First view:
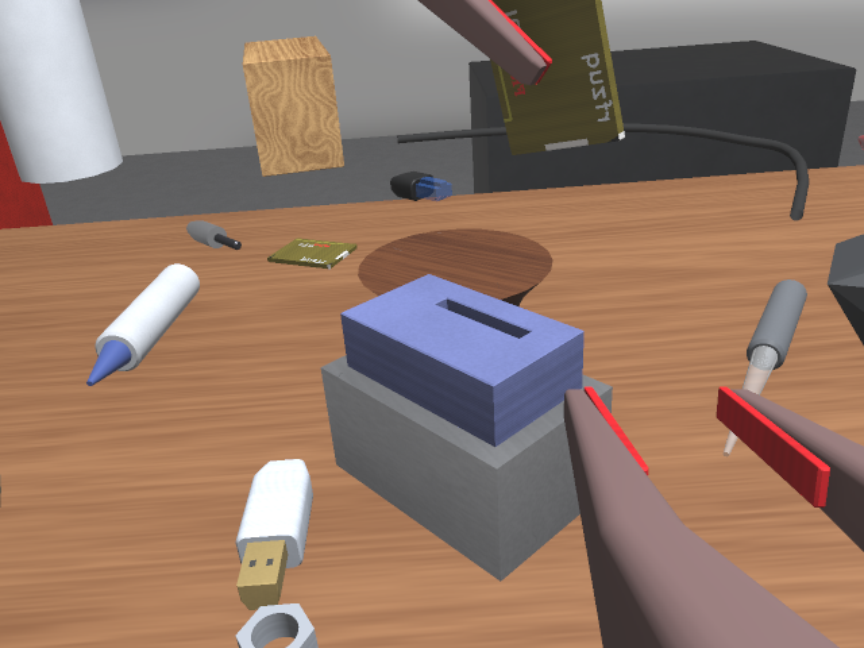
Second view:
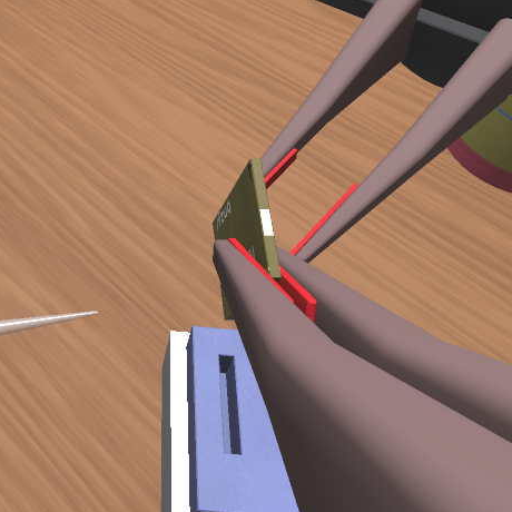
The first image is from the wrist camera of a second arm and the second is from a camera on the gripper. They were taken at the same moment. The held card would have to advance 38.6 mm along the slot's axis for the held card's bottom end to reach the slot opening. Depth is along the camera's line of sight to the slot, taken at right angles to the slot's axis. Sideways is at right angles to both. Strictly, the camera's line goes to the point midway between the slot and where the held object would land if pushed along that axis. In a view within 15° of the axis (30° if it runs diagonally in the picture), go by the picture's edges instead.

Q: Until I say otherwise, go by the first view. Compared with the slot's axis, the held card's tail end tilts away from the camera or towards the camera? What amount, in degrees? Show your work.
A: If it were straight, the held card would be seen about 76° from end-on
It's seen about 81° from end-on
Its tail end leans 81 - 76 = 5° away from the camera, so its lower end points towards the camera
Answer: away, 5 degrees
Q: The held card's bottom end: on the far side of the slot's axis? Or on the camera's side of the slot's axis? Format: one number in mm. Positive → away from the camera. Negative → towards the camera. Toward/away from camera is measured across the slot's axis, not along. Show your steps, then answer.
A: The first view: lower end at (565, 147), slot at (480, 316)
The second view: lower end at (222, 269), slot at (229, 401)
Let g be the gap along the axis, d the offset away from the first view's camera, and s the offset to the right in the first view
s ≈ 17.7 mm
In the first view it looks 31.4 mm out along the axis: 0.89 g + 0.46 d - 0.03 s = 31.4
In the second view it looks 24.9 mm out along the axis: 0.38 g - 0.87 d + 0.31 s = 24.9
Solving: g = 38.7 mm, d = -5.4 mm
Answer: -5.4
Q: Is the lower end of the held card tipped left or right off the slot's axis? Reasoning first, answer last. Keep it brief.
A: Lower end at (565, 147)
20 mm back along its center line: (543, 38)
If it were straight, that would be at (567, 35)
The difference has a component of 23.4 px left
At about 5.67 px/mm, that's 23.4 / 5.67 = 4.1 mm
Its tail end leans asin(4.1 / 20) = 12° that way, so its lower end points right
Answer: right
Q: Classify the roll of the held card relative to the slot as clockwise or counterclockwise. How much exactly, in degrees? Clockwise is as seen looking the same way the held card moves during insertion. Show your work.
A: Across its lower end, its midline runs from (514, 154) to (622, 139)
Matched to the slot, that would run from (518, 152) to (618, 141)
So it's rolled about 6° counterclockwise
Answer: counterclockwise, 6 degrees
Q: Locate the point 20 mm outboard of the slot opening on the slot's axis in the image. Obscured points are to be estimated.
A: (477, 232)
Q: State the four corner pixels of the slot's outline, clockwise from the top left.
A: (434, 303), (446, 297), (531, 330), (519, 337)
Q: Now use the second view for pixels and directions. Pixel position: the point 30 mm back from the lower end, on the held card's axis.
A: (262, 219)
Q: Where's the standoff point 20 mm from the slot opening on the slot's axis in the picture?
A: (245, 373)
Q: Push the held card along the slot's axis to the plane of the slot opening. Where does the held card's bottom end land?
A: (198, 340)
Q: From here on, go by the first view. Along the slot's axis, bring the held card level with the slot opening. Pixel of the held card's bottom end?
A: (562, 326)
